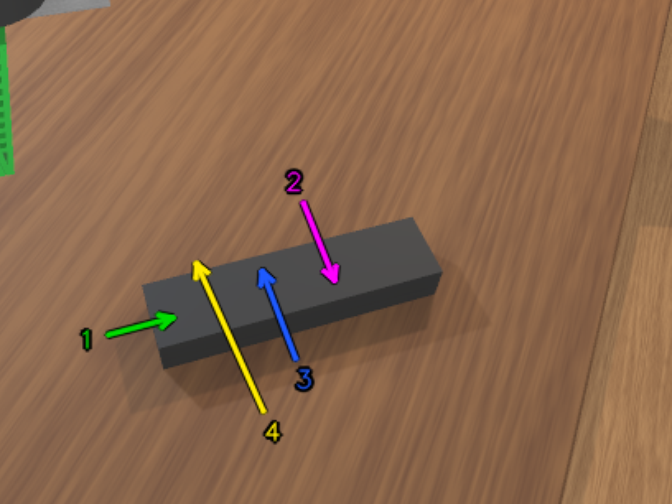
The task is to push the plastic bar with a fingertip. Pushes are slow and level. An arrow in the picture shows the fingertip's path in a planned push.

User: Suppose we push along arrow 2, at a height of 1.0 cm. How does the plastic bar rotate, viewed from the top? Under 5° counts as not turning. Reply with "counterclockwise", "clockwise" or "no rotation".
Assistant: clockwise
